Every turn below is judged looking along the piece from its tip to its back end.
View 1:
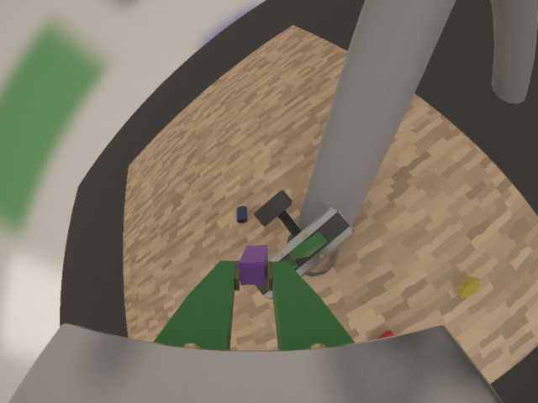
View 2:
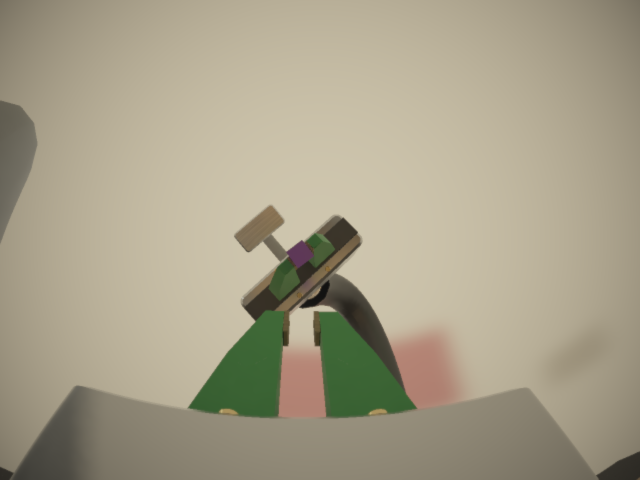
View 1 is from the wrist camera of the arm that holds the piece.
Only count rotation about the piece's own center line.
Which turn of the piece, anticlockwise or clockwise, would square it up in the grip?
anticlockwise
